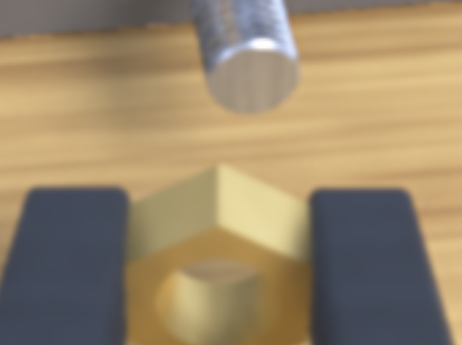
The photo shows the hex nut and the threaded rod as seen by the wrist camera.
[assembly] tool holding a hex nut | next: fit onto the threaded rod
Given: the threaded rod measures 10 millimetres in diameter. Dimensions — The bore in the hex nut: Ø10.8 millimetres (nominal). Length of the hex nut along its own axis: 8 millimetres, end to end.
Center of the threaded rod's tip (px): [254, 80]
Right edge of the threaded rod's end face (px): [300, 70]
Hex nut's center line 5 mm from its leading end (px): [218, 277]
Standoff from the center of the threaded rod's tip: 20 mm
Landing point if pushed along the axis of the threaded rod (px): [191, 100]
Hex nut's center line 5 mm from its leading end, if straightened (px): [226, 280]
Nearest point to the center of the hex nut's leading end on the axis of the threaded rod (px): [288, 219]
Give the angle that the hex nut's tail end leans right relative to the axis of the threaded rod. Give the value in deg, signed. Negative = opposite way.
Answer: -7
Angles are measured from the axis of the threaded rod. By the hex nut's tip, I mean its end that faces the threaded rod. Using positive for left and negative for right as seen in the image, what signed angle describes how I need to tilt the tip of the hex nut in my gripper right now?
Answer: 7°
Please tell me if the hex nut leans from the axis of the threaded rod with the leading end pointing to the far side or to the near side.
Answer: Far side
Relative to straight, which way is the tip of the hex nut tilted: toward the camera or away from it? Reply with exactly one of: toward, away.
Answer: away
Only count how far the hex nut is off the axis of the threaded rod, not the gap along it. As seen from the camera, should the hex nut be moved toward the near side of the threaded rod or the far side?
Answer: near
